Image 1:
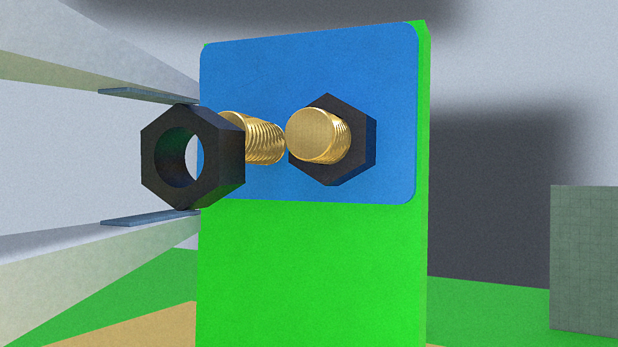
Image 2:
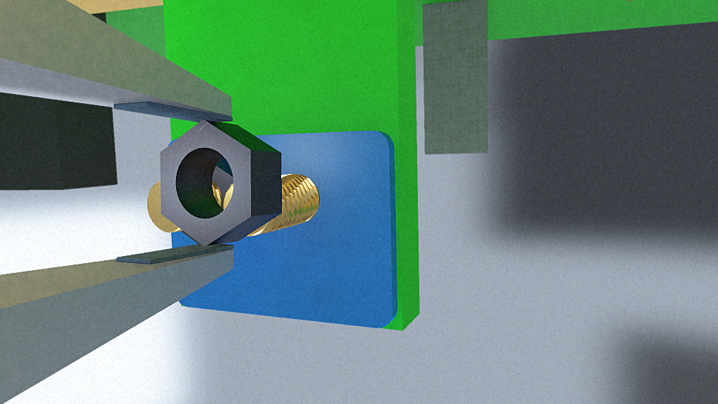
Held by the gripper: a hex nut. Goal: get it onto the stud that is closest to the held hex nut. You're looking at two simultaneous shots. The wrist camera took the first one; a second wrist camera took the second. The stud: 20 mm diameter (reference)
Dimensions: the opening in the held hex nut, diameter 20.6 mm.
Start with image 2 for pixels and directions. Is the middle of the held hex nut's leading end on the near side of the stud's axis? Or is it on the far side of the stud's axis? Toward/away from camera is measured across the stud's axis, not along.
Near side
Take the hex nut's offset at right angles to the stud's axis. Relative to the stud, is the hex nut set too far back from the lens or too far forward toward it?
Too far forward toward the lens, 4 mm.
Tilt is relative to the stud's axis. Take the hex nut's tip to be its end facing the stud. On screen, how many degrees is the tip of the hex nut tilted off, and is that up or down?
4°, down
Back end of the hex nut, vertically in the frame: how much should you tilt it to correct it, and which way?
4°, down
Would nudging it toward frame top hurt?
Yes
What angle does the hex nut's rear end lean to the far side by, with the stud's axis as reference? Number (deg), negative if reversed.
-1
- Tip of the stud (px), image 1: (225, 135)
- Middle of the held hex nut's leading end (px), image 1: (207, 157)
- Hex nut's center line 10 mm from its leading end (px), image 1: (191, 157)
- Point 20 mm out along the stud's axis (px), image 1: (193, 129)
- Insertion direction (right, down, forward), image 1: [0.37, 0.03, 0.93]
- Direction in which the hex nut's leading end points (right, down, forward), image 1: [0.38, -0.03, 0.92]
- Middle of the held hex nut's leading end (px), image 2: (238, 183)
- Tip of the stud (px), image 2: (245, 208)
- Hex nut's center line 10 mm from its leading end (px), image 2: (218, 183)
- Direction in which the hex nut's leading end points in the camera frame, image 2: [0.38, -0.03, 0.92]
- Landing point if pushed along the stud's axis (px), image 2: (251, 181)
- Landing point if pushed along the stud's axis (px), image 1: (218, 158)
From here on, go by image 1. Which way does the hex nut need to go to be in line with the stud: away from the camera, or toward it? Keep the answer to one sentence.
It needs to go toward the camera.
